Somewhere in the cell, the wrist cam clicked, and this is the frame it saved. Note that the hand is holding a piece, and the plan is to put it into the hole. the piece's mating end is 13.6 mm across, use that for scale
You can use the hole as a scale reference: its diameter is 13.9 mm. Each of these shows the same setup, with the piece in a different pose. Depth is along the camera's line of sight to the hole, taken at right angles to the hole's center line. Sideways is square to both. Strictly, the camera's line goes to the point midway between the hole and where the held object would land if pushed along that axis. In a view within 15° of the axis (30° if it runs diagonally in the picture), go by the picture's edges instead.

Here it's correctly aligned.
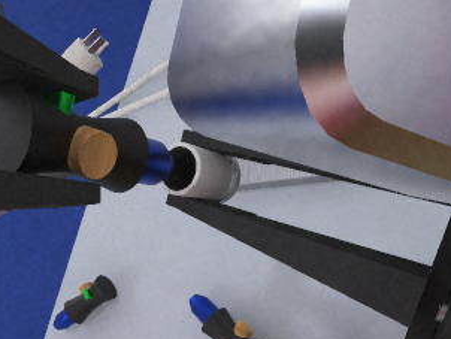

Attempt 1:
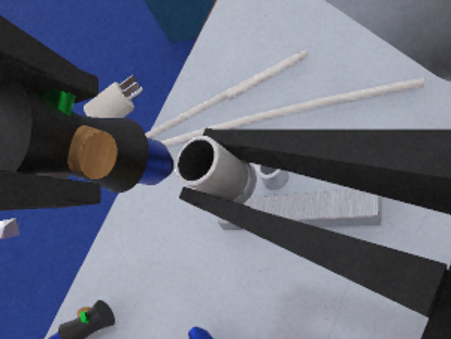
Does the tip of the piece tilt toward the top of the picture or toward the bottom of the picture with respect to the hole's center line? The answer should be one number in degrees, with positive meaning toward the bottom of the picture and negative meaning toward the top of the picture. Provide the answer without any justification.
-9.9

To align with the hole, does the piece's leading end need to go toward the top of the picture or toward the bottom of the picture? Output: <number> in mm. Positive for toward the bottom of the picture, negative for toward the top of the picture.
-6.7

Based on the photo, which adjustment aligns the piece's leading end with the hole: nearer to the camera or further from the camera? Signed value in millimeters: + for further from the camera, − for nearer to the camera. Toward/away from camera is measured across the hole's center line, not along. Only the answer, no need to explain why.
-0.5

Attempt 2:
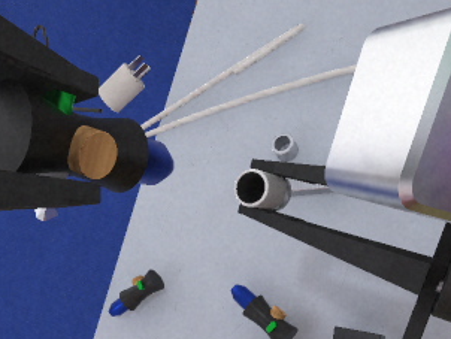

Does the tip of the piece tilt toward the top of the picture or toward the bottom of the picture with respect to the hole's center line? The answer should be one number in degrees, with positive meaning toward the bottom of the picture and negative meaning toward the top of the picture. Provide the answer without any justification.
0.0

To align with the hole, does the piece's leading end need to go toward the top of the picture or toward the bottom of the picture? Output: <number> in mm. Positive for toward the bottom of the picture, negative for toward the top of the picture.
1.2

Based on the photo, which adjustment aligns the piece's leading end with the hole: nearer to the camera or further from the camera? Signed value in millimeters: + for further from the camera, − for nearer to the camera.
3.5

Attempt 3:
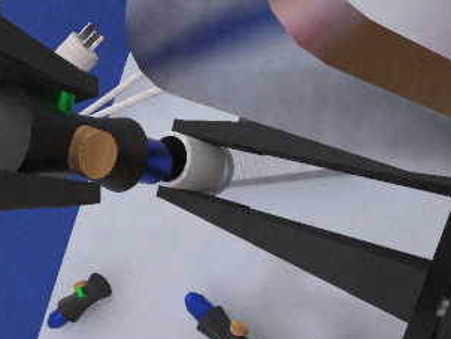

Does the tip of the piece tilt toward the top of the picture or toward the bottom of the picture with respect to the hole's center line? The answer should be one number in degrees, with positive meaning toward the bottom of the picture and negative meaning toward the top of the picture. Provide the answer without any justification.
-0.3

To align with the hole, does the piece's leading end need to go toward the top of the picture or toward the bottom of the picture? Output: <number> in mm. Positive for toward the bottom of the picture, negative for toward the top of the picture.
-2.1

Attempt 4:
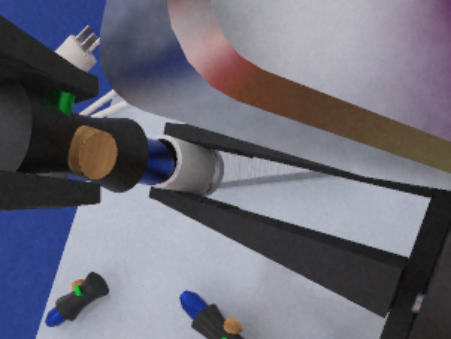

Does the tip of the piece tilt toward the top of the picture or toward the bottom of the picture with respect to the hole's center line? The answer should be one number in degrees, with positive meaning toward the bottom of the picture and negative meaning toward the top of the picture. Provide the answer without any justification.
0.0

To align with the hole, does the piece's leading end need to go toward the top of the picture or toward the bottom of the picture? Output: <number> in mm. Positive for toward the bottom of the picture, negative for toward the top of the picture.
-1.0

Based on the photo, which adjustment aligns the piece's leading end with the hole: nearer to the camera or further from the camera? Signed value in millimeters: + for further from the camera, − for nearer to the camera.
5.2

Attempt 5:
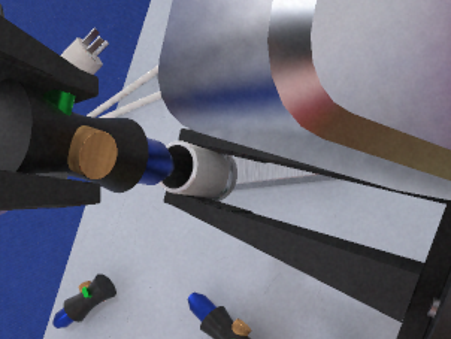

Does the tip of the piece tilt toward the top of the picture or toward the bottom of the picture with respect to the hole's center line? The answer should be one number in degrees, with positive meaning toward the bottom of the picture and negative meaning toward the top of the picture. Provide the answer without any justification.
0.0

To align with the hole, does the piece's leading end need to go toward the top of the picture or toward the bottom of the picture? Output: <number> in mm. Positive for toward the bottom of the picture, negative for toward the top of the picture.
-0.4

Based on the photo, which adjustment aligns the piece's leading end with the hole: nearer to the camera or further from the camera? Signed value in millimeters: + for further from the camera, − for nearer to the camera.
1.9

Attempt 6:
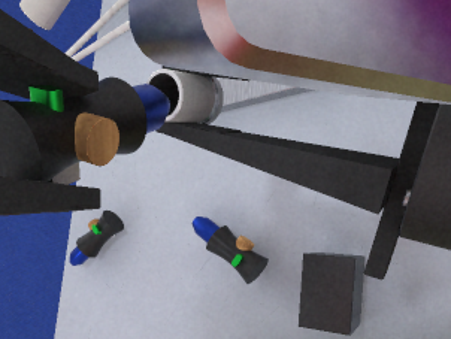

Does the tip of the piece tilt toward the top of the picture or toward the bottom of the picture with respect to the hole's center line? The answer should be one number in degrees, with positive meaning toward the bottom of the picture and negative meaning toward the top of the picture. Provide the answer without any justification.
-11.9

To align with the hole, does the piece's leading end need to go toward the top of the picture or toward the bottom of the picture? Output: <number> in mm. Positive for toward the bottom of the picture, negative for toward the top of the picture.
-2.7

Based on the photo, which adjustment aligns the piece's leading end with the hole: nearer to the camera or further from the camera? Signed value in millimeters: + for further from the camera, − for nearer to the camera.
10.7

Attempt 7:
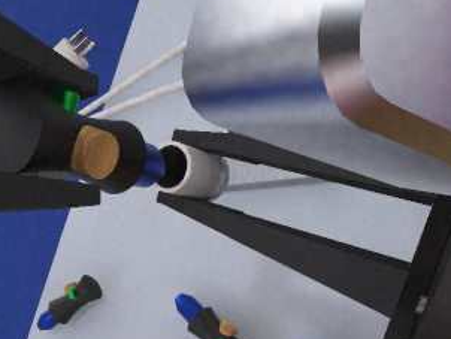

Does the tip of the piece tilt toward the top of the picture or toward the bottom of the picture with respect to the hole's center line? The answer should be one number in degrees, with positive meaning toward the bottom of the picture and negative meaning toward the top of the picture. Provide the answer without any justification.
1.4

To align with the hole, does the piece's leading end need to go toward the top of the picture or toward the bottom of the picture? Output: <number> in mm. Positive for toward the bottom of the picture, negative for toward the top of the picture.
-1.7

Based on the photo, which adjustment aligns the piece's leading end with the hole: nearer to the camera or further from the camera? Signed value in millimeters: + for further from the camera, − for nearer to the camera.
0.9
